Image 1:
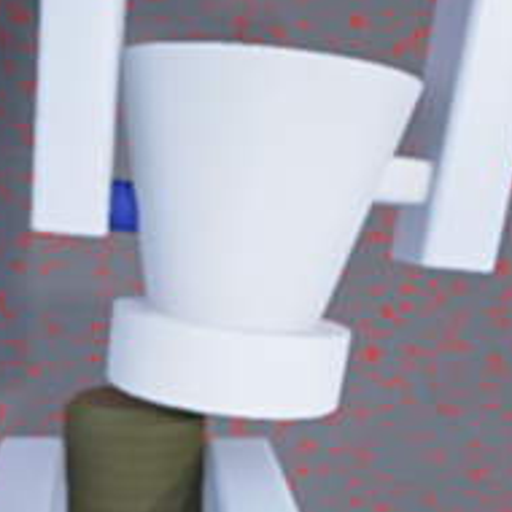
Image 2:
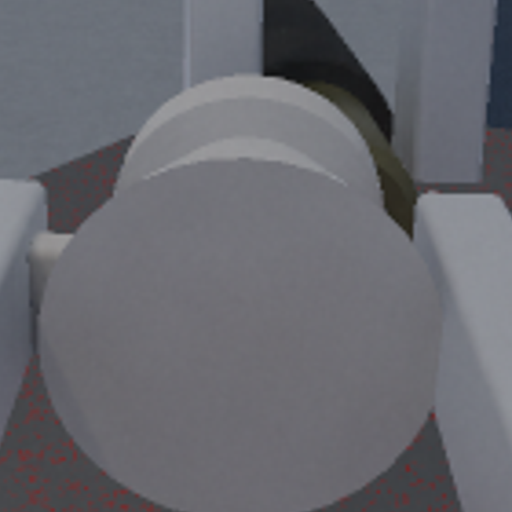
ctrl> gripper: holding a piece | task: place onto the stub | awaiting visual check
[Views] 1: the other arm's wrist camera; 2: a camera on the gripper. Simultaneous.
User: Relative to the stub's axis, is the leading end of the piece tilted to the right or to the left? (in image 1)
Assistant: Left
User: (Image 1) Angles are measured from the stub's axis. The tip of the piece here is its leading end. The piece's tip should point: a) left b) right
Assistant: b
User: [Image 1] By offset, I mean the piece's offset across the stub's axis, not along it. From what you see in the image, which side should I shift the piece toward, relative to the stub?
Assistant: The left
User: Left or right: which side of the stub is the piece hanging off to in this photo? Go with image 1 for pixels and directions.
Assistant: right
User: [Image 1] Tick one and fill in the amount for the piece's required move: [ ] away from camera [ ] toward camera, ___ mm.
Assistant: Away from camera, 3.2 mm
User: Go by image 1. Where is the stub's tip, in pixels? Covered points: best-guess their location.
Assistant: [134, 396]
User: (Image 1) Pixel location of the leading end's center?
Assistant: [220, 388]
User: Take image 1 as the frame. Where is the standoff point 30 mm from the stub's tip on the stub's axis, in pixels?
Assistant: [134, 189]
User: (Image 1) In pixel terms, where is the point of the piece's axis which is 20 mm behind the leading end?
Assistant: [241, 250]
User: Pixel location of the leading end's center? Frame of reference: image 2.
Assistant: [248, 201]
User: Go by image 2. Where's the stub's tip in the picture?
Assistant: [340, 222]
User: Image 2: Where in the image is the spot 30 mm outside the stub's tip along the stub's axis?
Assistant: [384, 321]
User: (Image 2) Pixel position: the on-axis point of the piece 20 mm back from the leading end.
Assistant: [245, 261]
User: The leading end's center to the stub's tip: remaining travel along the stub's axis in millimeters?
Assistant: 2.0 mm
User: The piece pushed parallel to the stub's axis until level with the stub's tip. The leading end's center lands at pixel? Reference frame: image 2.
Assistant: [247, 196]
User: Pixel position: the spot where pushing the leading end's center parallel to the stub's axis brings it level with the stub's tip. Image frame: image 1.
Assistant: [220, 401]
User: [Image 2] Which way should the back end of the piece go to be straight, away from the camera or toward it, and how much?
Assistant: Away from the camera, 2 degrees.
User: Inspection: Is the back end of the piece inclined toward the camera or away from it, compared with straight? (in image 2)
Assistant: The back end is inclined 2° toward the camera.
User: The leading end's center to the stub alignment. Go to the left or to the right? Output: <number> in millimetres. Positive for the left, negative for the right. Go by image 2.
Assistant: -10.7
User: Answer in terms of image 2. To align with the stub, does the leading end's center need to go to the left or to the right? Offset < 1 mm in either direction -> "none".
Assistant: Right
